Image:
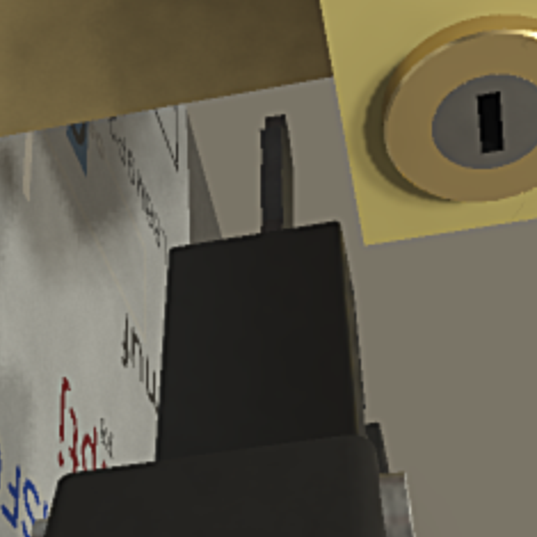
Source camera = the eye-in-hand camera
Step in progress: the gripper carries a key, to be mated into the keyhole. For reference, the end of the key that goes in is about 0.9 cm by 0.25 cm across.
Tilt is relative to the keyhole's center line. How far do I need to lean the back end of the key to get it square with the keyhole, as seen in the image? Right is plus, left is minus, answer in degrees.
2°

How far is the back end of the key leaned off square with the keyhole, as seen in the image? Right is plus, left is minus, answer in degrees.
-2°

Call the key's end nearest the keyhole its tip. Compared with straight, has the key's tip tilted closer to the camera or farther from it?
Farther from the camera.

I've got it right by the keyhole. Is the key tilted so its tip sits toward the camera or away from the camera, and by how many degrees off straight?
Tip away from the camera, 2°

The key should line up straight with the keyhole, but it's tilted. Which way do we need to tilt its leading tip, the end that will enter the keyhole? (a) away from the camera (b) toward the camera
b

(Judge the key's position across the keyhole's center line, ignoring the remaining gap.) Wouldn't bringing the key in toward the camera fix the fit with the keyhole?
No

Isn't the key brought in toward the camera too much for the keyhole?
Yes

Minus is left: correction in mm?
26.2 mm

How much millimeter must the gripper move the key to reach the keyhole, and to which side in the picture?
26.2 mm to the right
